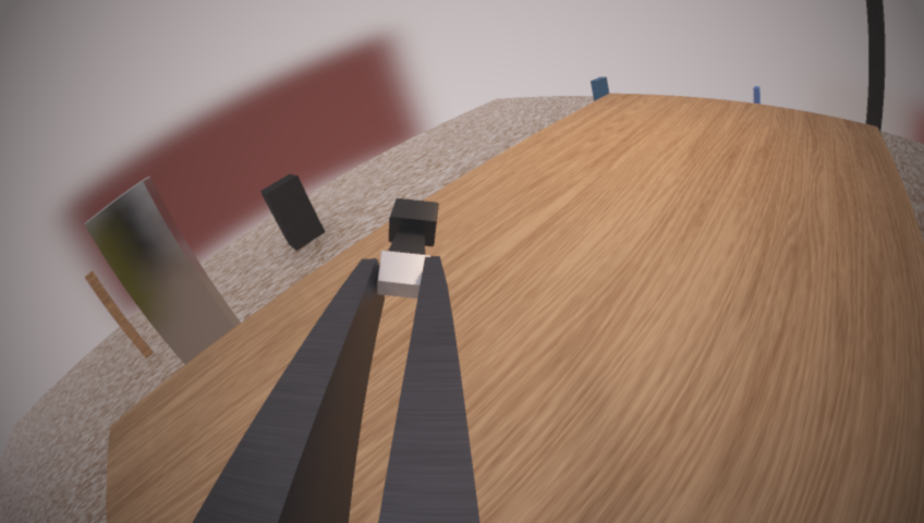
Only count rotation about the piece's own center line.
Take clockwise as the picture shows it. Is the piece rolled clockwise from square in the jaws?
Yes

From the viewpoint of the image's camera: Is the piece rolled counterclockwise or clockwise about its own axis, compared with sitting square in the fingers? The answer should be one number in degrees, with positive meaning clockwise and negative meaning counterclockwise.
10
